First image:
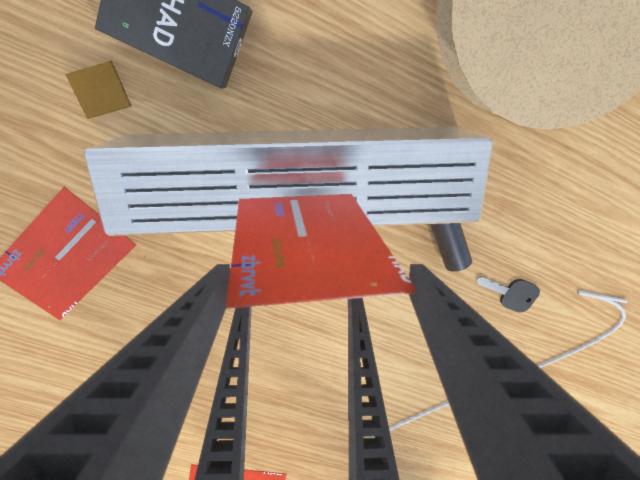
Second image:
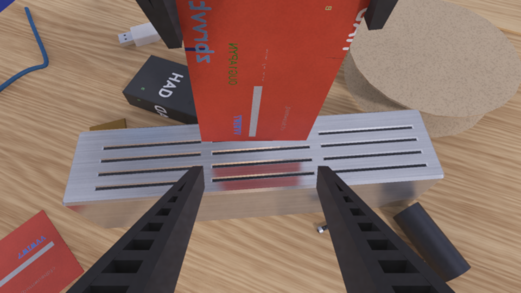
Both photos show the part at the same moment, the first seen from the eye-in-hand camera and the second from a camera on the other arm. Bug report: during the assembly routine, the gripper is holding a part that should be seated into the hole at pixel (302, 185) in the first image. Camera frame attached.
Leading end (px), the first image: (296, 196)
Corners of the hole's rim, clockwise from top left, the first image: (250, 185), (354, 182), (354, 185), (250, 188)
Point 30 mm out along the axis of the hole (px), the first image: (303, 204)
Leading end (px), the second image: (254, 140)
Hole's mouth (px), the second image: (261, 149)
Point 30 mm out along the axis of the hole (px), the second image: (260, 119)
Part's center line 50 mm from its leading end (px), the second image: (263, 77)
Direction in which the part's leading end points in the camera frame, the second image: [-0.08, 0.45, 0.89]
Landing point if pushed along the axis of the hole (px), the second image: (255, 152)
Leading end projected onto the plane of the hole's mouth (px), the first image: (296, 189)
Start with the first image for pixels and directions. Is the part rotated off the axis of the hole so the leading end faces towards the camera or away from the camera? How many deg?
Towards, 3°
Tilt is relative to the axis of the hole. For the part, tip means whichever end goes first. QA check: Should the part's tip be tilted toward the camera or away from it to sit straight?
The tip should be tilted 3° away from the camera.
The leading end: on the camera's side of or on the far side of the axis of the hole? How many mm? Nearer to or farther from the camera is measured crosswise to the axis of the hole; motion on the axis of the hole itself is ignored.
Far side, 1.7 mm
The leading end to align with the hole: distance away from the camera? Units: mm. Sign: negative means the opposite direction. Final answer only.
-1.7
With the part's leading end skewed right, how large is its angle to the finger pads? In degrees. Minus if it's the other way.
-8
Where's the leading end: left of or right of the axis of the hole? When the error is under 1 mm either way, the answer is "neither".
Left
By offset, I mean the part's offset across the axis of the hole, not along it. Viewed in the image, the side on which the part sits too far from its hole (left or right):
Left
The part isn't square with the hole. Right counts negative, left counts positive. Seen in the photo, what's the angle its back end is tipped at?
-5°
